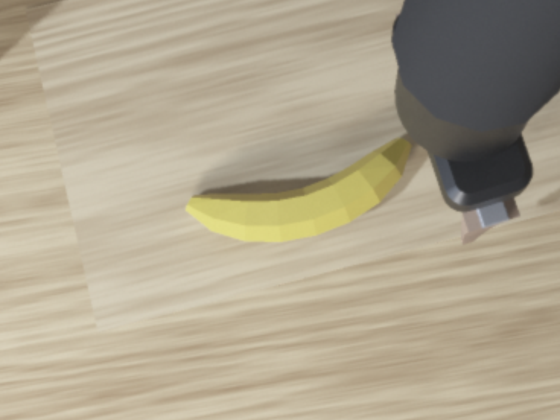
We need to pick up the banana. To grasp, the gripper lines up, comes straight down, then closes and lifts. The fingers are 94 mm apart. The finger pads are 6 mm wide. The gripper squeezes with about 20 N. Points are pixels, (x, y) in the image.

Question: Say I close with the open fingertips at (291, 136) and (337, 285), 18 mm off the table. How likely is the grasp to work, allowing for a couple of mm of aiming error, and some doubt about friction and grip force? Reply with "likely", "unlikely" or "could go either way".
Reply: could go either way
